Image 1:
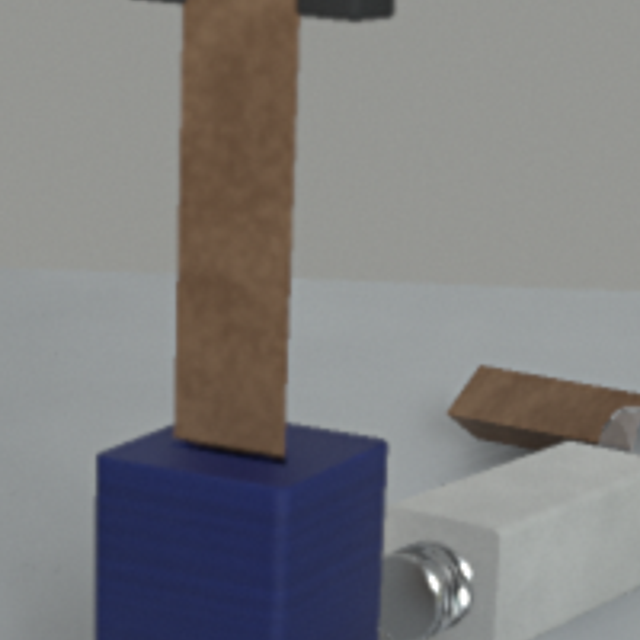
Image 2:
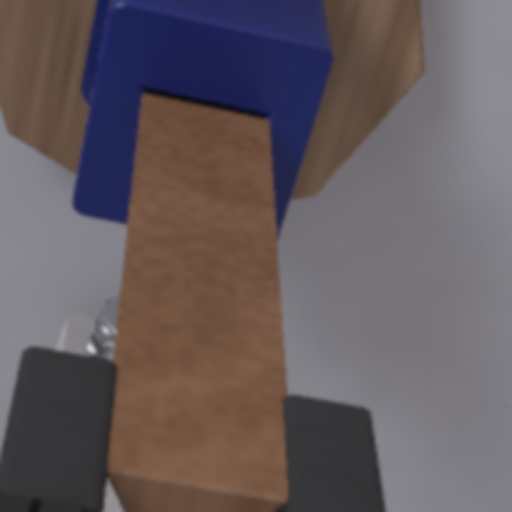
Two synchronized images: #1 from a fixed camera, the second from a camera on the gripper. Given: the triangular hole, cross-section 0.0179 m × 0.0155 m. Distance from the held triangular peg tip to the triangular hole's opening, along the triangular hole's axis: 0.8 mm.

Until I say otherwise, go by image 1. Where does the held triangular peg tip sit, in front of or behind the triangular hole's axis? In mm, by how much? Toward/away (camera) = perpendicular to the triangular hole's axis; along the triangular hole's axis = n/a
0.0 mm
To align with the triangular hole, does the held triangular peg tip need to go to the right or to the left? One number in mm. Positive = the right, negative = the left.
0.0
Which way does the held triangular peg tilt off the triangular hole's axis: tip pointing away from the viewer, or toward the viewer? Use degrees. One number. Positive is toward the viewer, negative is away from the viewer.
0
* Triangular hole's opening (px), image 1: (245, 447)
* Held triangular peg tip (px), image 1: (245, 441)
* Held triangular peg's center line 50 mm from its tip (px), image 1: (257, 78)
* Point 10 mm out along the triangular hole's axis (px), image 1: (247, 377)
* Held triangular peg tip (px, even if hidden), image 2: (197, 138)
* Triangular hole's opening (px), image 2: (197, 135)
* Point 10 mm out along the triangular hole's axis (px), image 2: (196, 171)
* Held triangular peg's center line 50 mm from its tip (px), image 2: (191, 362)
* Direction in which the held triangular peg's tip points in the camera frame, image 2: [0.00, -0.57, 0.82]
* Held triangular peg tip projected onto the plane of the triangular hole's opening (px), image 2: (197, 135)
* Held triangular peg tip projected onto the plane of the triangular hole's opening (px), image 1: (245, 447)
